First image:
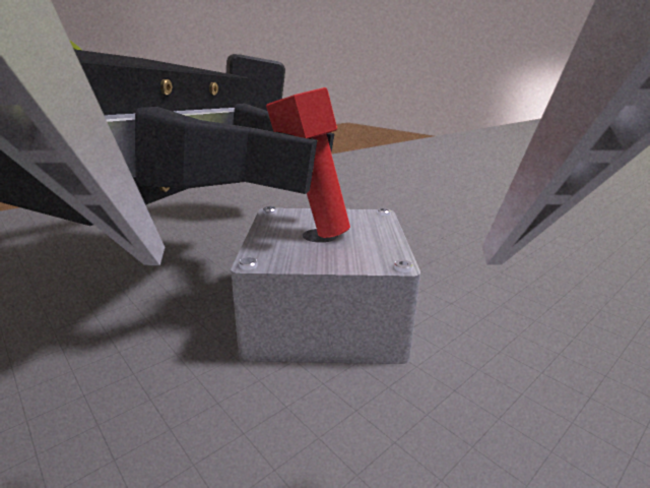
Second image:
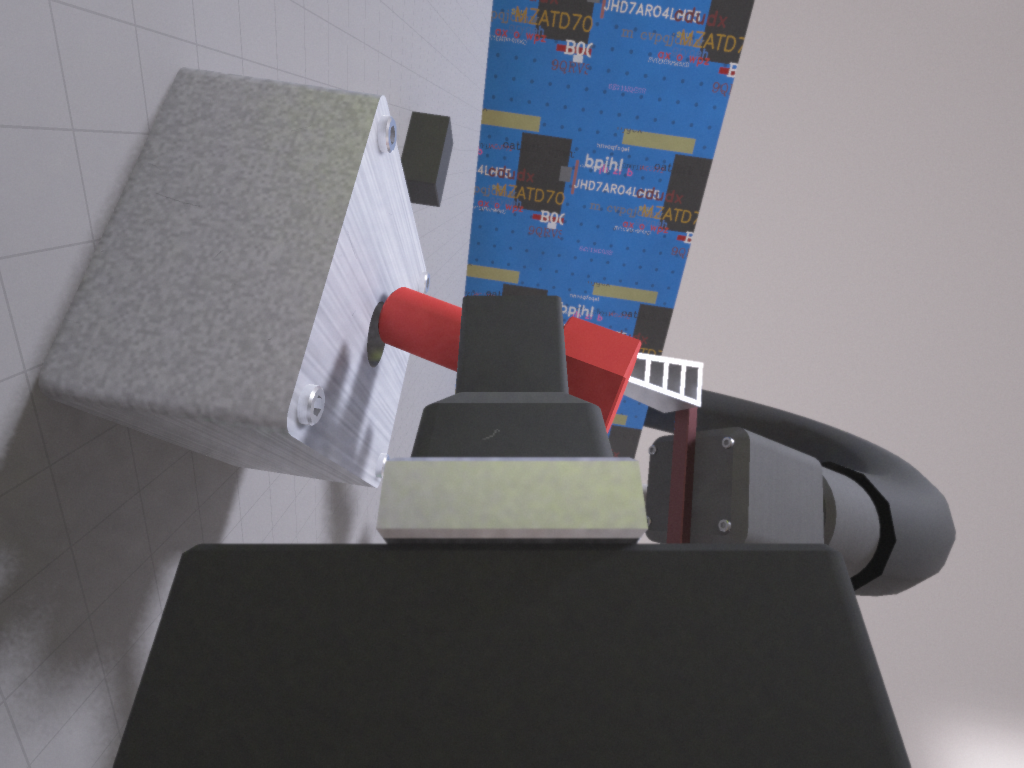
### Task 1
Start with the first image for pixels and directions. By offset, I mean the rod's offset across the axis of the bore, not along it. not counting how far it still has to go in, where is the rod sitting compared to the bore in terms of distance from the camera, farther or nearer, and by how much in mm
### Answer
nearer, 1.3 mm
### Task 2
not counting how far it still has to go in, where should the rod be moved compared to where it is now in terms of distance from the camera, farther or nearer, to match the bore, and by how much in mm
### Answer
farther, 1.3 mm
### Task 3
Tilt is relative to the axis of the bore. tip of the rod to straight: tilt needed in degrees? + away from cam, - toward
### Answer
+8°
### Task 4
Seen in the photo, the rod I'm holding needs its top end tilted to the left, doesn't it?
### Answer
No
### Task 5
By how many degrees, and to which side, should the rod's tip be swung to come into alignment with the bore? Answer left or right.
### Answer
16 degrees, left
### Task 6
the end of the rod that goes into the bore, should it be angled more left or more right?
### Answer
left
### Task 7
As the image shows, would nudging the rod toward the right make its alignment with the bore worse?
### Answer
Yes
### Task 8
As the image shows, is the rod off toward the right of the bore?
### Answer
Yes
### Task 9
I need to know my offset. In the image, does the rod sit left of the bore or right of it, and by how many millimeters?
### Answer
Right of it, 5.9 mm
